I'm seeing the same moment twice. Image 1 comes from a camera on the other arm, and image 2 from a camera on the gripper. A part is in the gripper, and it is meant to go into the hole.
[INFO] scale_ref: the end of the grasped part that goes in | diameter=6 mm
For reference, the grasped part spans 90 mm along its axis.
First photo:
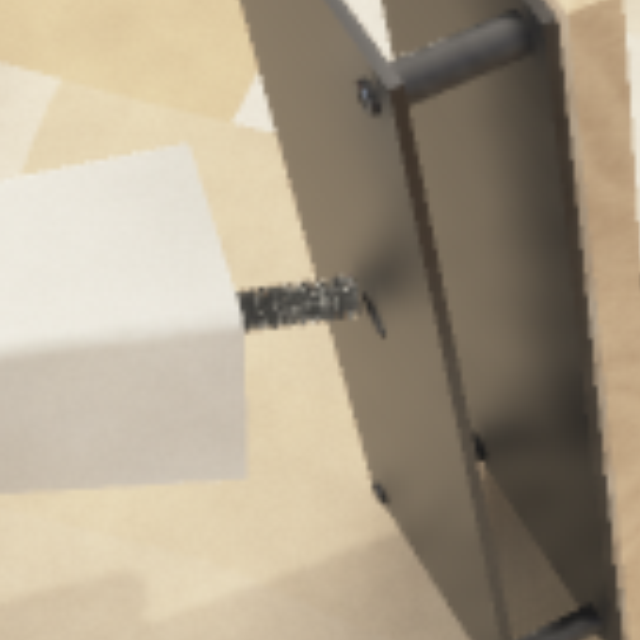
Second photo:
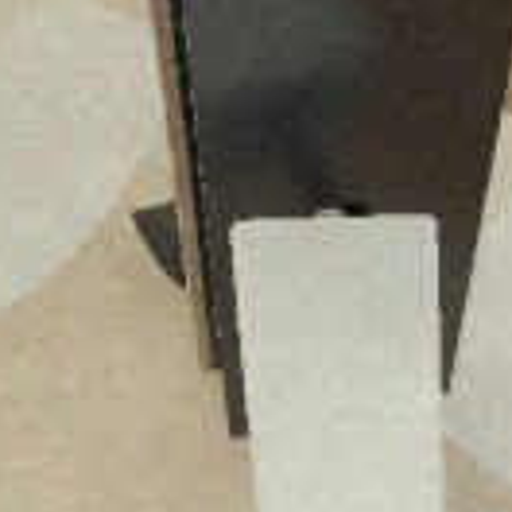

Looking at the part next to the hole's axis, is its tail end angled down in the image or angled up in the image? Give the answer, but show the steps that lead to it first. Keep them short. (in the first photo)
Leading end at x=354, y=296
30 mm back along its center line: x=122, y=326
If it were straight, that would be at x=144, y=391
The difference has a component of 67.6 px up in the image
At about 8.1 px/mm, that's 67.6 / 8.1 = 8.3 mm
Its tail end leans asin(8.3 / 30) = 16° that way, so its leading end points down in the image
Answer: up
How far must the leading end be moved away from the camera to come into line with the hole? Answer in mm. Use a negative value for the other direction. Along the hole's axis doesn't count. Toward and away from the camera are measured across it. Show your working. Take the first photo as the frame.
The first photo: leading end at x=354, y=296, hole at x=374, y=316
The second photo: leading end at x=329, y=220, hole at x=351, y=213
Let g be the gap along the axis, d the offset away from the first photo's camera, and s the offset downward in the first photo
s ≈ -3.3 mm
In the first photo it looks 1.3 mm out along the axis: 0.98 g + 0.18 d = 1.3
In the second photo it looks -4.0 mm across the axis (right is positive): -0.79 d + 0.61 s = -4.0
Solving: g = 0.9 mm, d = 2.5 mm
Answer: -2.5
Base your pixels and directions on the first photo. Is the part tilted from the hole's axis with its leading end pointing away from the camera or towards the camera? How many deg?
1° away
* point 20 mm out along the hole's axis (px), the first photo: x=235, y=379
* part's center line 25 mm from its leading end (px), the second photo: x=336, y=324
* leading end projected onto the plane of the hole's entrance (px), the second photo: x=328, y=216
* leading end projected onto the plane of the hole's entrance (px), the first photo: x=360, y=294
